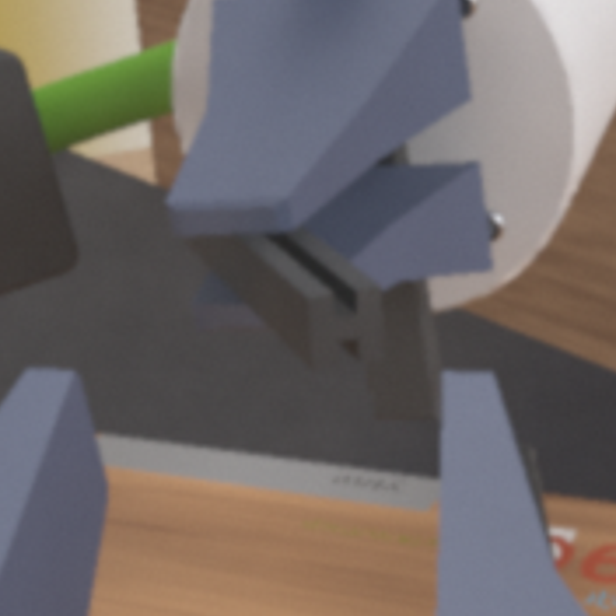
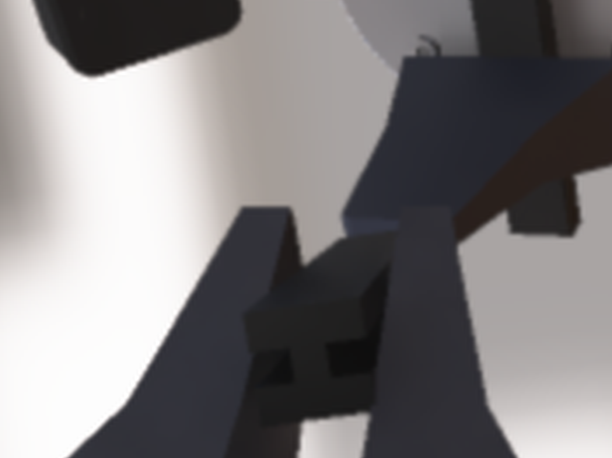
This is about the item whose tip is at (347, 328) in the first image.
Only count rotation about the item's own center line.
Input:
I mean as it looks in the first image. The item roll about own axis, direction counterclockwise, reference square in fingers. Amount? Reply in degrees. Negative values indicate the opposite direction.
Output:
-8
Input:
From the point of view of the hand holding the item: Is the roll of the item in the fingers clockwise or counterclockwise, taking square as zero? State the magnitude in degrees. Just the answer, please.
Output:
8° counterclockwise
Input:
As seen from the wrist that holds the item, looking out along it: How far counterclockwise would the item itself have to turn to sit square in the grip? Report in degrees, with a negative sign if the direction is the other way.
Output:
-8
